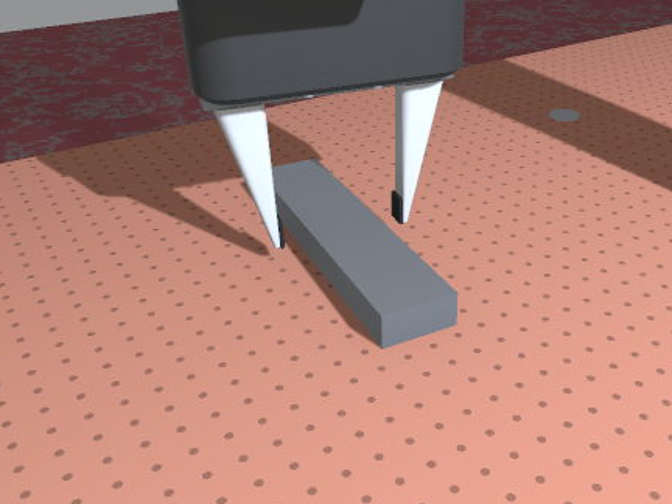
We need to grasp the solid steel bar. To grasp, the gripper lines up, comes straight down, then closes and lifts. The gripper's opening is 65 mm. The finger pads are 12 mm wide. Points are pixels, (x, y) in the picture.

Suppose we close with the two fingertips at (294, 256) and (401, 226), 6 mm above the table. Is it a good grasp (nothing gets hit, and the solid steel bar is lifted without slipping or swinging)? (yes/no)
yes
